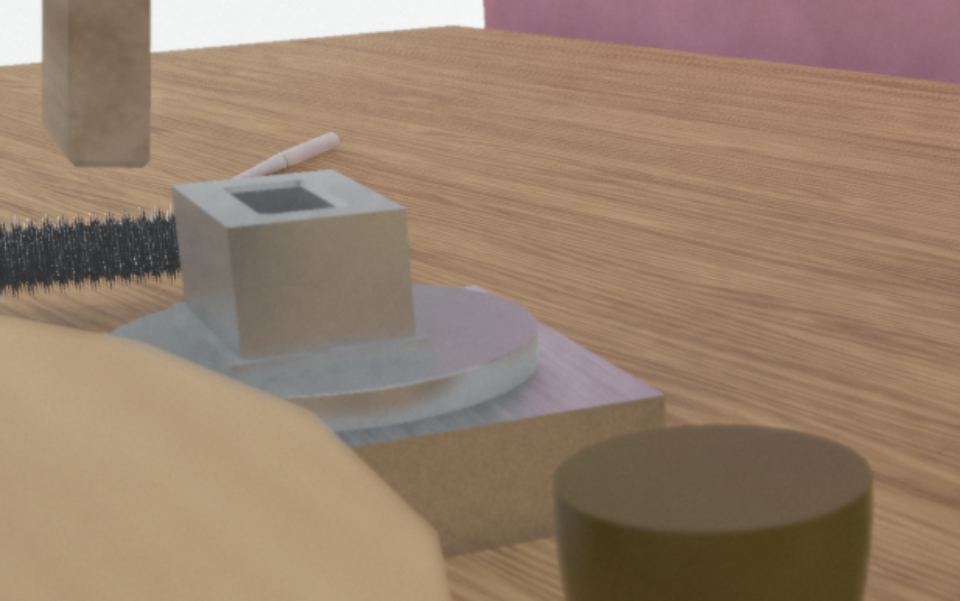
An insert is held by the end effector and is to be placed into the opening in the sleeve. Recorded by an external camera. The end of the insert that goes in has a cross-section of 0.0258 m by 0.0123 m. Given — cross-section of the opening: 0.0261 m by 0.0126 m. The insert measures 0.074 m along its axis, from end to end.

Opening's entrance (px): (283, 196)
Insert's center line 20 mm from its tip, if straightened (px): (77, 23)
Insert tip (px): (94, 149)
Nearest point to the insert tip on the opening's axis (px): (278, 144)
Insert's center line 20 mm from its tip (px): (94, 25)
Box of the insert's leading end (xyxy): [48, 132, 142, 168]
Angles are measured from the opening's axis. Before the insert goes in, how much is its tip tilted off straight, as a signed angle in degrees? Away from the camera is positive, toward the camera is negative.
+4°
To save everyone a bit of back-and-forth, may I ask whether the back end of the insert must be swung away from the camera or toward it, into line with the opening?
Away
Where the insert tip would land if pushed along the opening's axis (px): (101, 201)
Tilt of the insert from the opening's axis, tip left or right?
Left
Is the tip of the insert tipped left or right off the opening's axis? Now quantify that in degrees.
Left, 7°
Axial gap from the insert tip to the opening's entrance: 8 mm
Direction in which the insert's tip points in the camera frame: [-0.13, 0.92, 0.36]
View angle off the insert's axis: 77°
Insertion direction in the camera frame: [0.01, 0.94, 0.33]
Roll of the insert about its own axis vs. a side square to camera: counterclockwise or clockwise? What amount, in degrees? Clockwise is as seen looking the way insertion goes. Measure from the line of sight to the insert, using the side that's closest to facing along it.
Counterclockwise, 10°
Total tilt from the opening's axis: 9°
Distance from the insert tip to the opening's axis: 29 mm
